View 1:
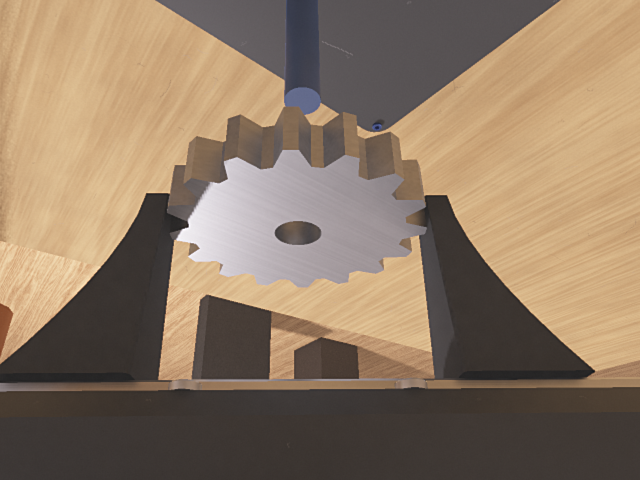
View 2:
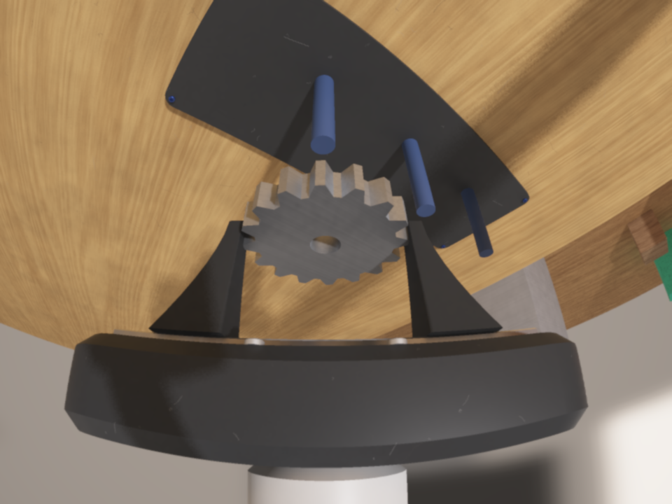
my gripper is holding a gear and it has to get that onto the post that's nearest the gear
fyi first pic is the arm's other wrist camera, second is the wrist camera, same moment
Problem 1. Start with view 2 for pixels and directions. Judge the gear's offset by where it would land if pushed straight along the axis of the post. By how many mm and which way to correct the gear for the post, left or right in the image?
1.2 mm left
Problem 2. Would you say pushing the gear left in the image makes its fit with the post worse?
No
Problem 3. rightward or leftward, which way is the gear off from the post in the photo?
rightward
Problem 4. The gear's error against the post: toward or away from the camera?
Away
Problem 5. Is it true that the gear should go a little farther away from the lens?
No
